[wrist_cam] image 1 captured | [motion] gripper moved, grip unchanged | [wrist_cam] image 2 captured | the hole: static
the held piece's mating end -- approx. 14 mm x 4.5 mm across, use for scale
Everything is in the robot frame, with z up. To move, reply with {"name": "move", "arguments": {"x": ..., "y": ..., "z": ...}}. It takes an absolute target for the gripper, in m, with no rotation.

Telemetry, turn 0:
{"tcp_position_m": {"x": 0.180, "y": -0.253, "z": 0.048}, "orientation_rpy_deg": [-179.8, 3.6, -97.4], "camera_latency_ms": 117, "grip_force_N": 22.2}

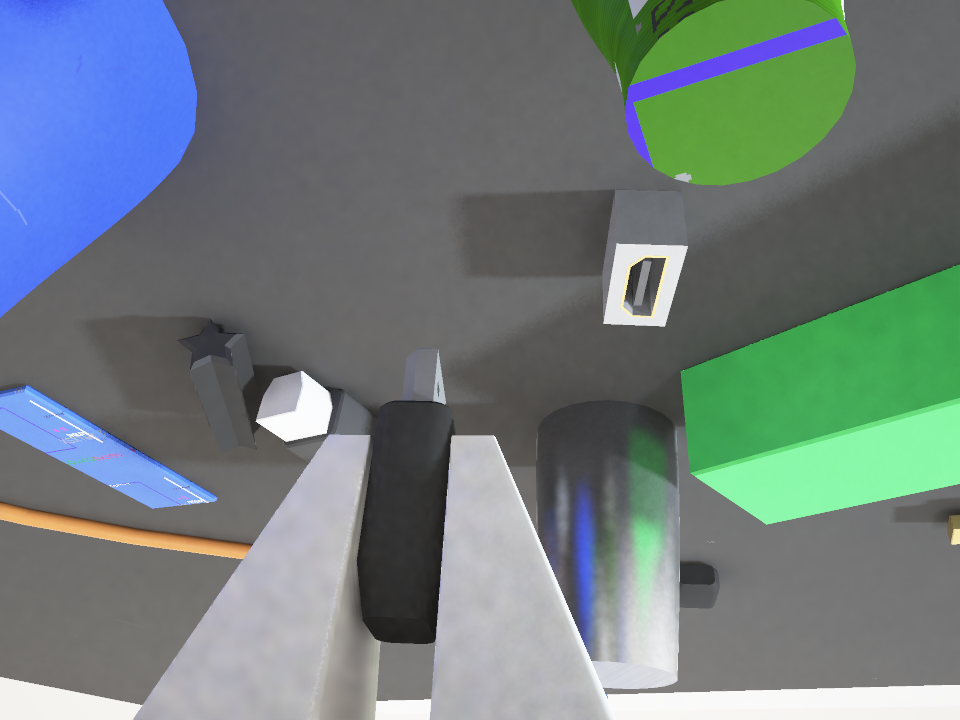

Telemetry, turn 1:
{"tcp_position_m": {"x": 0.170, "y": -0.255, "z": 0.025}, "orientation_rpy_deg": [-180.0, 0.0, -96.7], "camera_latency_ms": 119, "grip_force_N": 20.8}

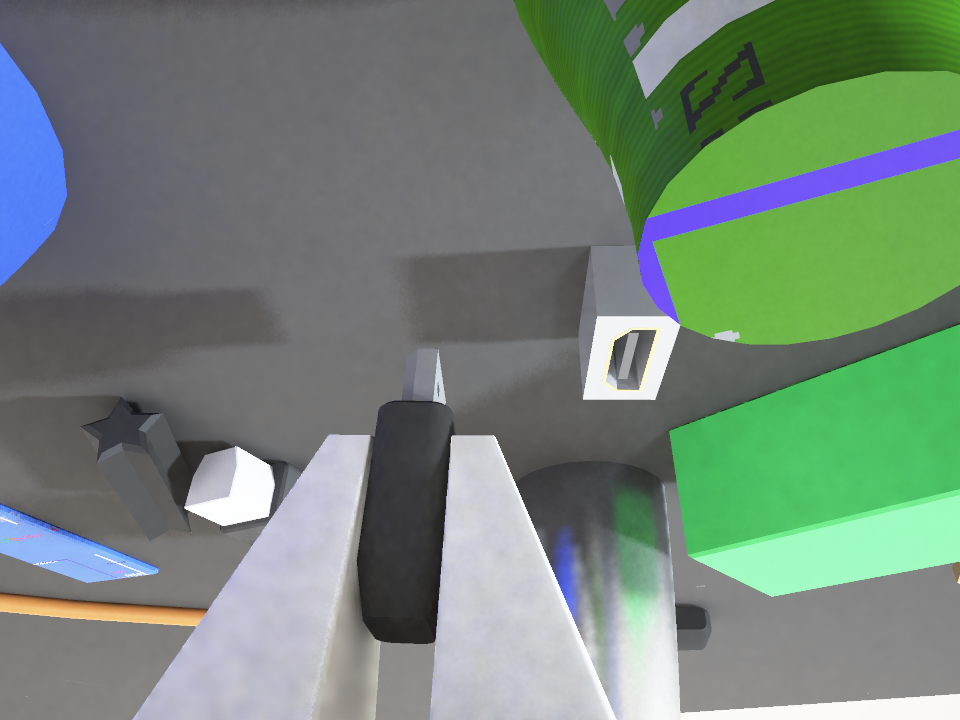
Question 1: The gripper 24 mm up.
{"name": "move", "arguments": {"x": 0.170, "y": -0.255, "z": 0.049}}
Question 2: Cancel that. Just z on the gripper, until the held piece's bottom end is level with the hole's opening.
{"name": "move", "arguments": {"x": 0.170, "y": -0.255, "z": 0.025}}
